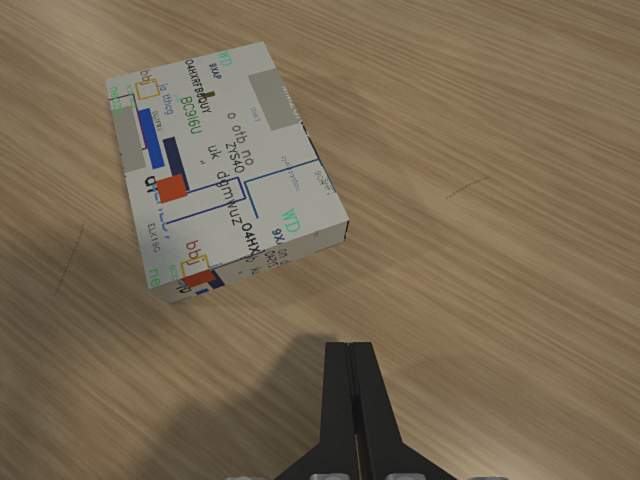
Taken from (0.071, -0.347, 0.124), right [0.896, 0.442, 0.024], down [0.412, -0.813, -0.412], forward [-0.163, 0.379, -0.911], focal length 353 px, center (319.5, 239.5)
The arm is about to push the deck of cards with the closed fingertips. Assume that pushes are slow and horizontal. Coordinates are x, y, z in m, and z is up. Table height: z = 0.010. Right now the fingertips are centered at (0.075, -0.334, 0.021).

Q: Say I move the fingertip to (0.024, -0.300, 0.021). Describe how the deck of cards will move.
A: It slides along with almost no turn.

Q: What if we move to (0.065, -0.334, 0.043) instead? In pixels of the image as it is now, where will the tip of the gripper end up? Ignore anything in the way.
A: (315, 330)

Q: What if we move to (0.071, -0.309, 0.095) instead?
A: (465, 77)

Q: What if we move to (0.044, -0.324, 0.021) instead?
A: (265, 281)

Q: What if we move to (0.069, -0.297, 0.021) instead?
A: (377, 244)
